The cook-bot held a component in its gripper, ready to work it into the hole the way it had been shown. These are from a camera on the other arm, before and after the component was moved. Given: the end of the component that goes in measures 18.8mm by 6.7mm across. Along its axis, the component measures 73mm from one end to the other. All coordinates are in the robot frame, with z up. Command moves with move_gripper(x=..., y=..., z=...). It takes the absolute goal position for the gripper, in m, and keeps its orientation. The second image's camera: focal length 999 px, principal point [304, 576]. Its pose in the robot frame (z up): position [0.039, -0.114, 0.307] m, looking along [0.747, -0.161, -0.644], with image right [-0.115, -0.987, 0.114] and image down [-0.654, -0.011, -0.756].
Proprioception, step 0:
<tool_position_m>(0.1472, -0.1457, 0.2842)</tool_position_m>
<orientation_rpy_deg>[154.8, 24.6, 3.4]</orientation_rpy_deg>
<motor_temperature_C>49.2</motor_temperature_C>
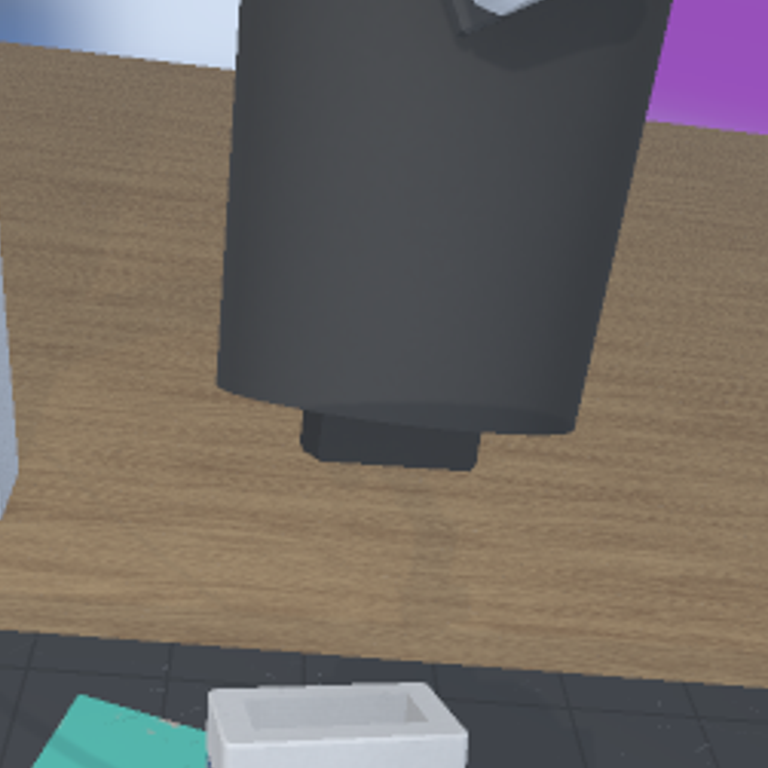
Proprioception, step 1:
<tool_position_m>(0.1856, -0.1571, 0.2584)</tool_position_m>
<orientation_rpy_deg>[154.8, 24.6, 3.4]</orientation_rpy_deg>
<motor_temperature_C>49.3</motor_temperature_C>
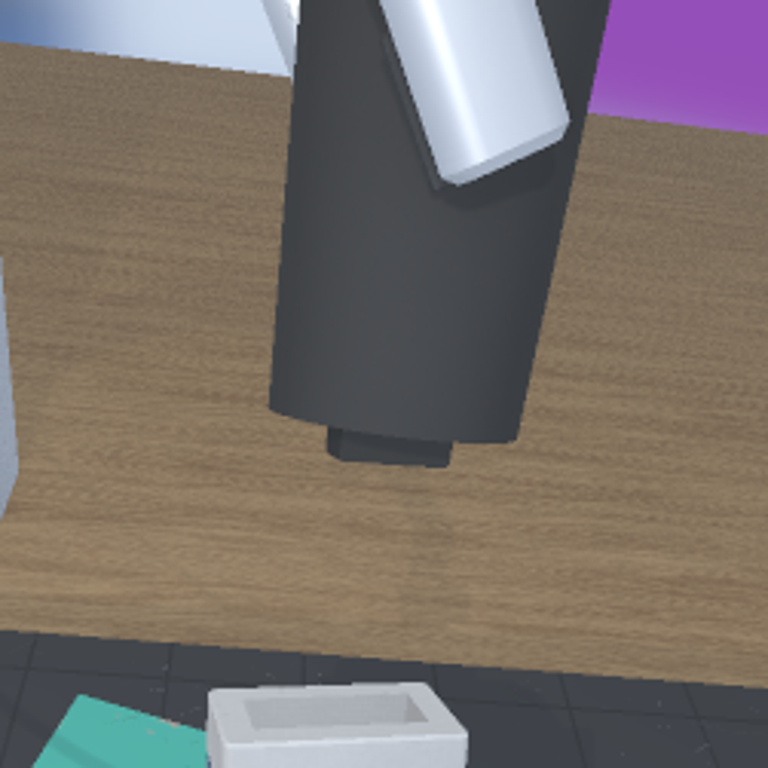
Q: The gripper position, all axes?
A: (0.1856, -0.1571, 0.2584)
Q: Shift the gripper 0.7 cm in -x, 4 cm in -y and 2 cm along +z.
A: move_gripper(x=0.1786, y=-0.1971, z=0.2784)
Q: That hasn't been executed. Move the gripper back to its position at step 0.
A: move_gripper(x=0.1472, y=-0.1457, z=0.2842)
